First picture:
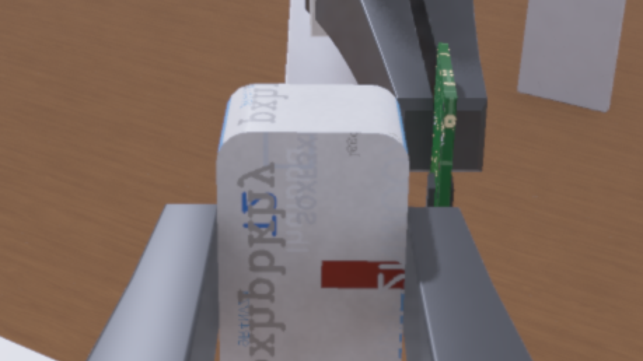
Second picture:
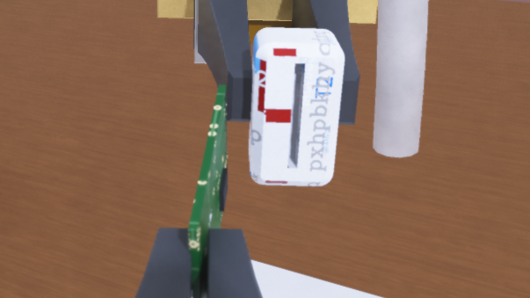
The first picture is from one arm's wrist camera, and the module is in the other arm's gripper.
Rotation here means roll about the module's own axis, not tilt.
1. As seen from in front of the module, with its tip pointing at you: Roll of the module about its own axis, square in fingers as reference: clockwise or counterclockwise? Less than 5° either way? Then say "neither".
neither
